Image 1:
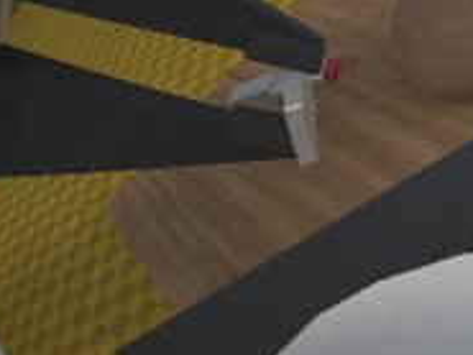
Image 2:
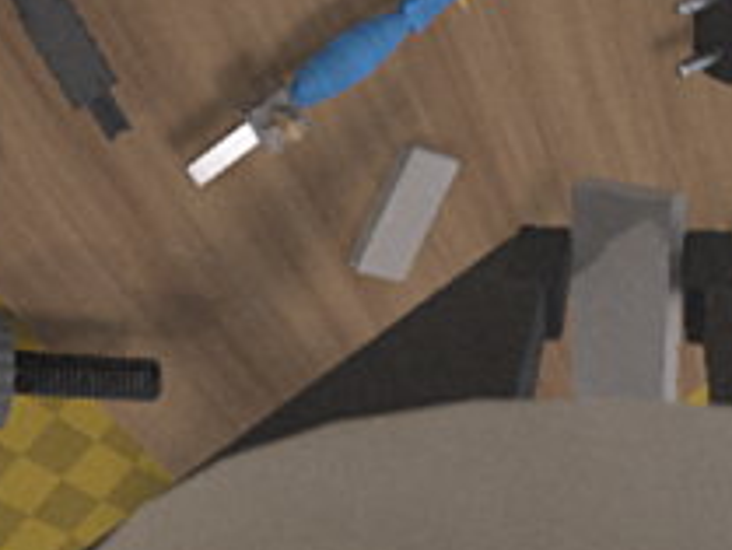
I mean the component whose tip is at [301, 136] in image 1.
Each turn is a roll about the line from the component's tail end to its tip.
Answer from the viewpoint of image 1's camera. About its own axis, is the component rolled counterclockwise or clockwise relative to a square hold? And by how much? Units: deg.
26 degrees counterclockwise
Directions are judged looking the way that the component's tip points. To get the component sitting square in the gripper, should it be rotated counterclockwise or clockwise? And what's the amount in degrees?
26 degrees counterclockwise
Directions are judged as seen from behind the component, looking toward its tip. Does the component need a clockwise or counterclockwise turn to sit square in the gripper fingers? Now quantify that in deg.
26 degrees counterclockwise
